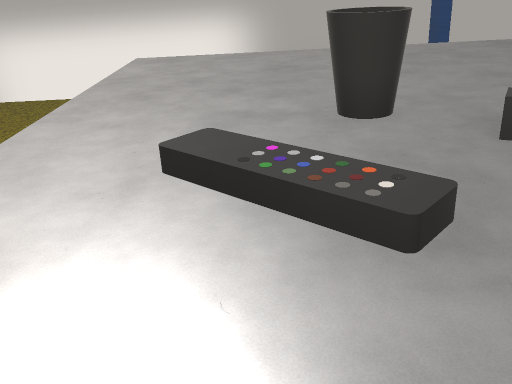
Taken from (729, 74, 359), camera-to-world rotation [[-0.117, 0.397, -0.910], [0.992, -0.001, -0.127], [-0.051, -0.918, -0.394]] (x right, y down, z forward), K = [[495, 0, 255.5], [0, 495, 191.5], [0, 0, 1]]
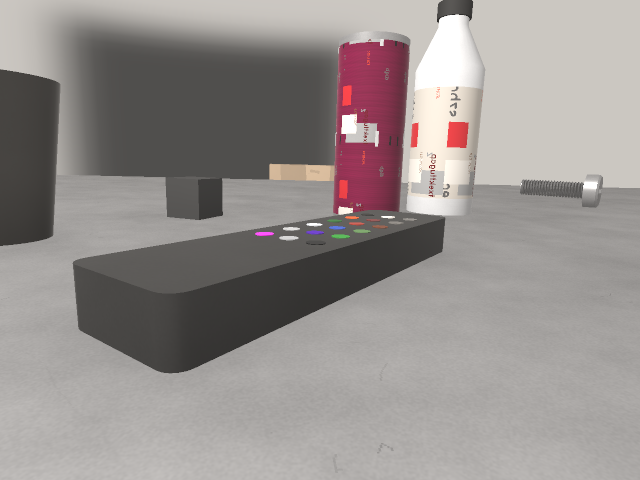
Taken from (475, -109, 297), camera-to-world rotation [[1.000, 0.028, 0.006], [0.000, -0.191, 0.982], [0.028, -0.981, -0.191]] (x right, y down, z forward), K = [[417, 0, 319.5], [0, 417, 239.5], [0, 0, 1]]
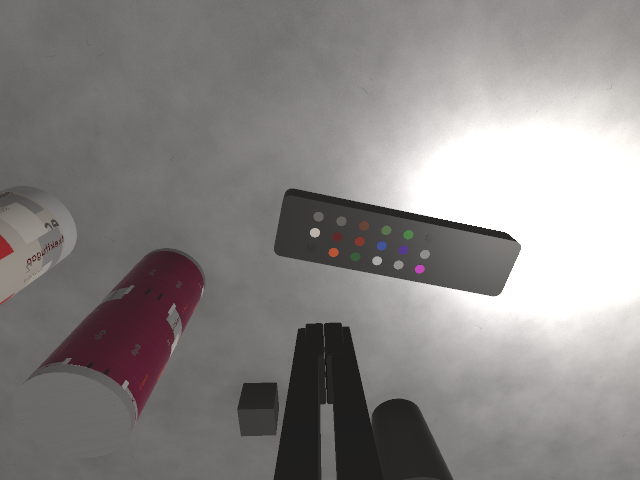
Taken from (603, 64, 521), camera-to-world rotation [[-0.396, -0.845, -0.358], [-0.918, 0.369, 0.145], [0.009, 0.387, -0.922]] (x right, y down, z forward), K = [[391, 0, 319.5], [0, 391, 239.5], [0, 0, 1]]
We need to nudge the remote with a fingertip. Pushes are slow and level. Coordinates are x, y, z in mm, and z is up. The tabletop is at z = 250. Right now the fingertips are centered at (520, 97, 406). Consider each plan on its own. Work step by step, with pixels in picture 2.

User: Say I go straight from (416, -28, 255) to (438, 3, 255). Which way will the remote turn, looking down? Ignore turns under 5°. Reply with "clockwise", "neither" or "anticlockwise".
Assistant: Center of mass: (320, 253)
Path: (28, 354) to (185, 304)
The line of the push goes through the center of mass.
That leaves almost no lever to turn it.
Answer: neither

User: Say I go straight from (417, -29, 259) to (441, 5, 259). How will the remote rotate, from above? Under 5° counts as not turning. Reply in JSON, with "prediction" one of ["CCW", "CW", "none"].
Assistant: Center of mass: (320, 253)
Path: (28, 340) to (195, 291)
Looking along the push, its line passes 1 mm right of the center of mass.
That leaves almost no lever to turn it.
Answer: {"prediction": "none"}
